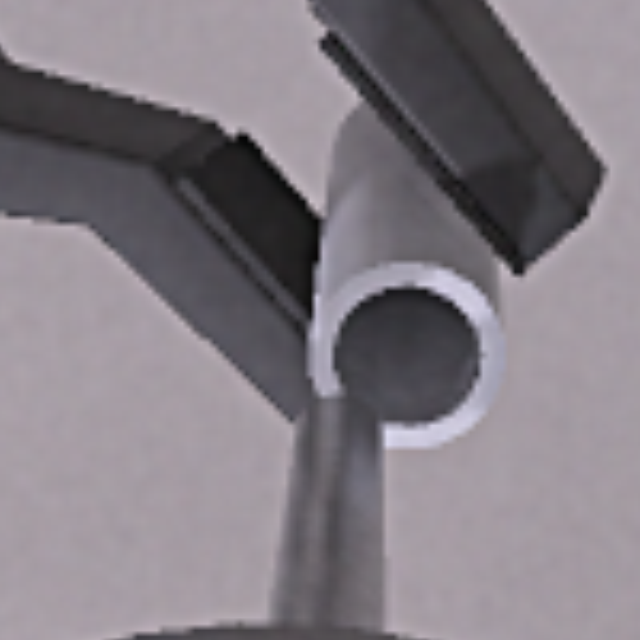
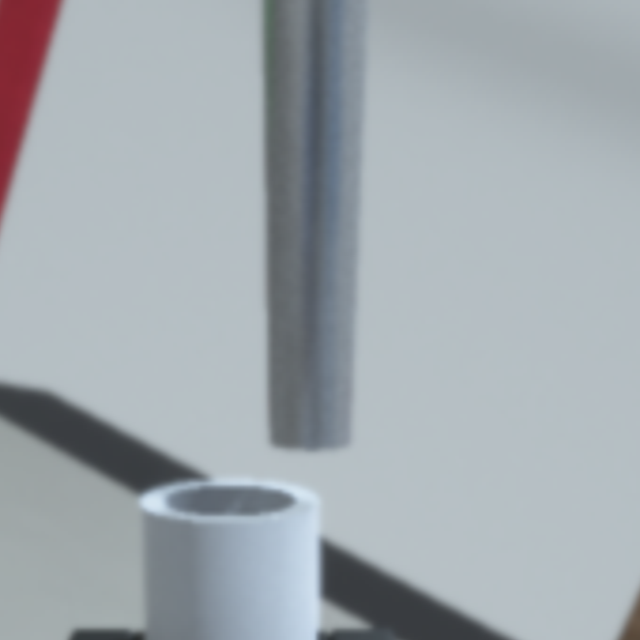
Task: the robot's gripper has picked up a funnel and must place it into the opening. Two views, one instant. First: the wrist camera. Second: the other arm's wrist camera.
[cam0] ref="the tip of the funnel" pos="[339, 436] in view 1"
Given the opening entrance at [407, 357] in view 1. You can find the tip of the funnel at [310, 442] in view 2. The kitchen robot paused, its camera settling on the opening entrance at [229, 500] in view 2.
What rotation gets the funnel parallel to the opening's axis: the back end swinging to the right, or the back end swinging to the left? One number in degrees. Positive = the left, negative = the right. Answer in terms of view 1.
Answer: 0
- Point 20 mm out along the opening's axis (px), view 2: [227, 241]
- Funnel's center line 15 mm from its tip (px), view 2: [312, 245]
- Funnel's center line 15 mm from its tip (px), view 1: [333, 524]
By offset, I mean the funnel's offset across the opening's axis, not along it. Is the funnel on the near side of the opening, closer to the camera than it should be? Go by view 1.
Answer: No
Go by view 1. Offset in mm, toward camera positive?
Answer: -4.5 mm
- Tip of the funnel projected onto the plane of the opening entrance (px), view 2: [309, 500]
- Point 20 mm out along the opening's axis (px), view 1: [404, 468]
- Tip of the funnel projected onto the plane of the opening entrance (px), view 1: [341, 411]
